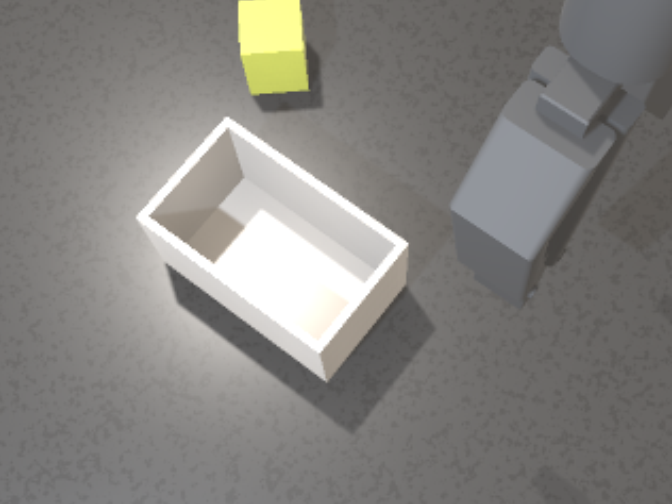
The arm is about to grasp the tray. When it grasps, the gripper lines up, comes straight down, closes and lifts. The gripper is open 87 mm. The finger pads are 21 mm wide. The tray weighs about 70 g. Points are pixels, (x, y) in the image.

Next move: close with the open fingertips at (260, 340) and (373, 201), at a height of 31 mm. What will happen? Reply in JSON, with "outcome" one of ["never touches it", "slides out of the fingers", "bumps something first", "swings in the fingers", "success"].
{"outcome": "success"}
